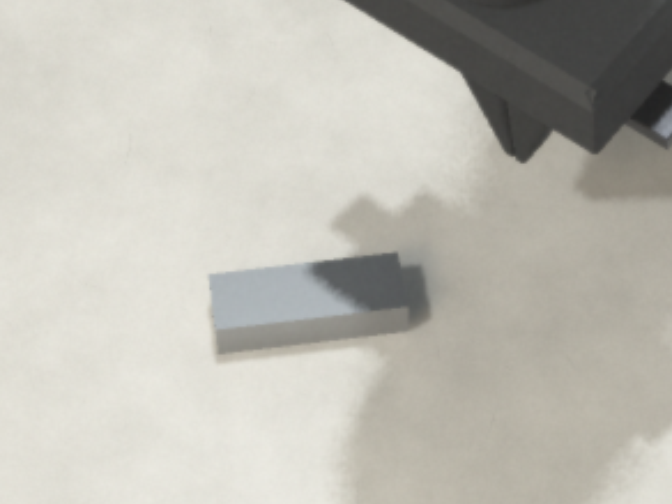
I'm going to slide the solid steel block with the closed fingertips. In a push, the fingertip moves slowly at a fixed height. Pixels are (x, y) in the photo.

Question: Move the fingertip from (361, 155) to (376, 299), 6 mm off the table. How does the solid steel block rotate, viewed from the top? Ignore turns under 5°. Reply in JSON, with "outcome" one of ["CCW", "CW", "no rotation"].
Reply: {"outcome": "CW"}
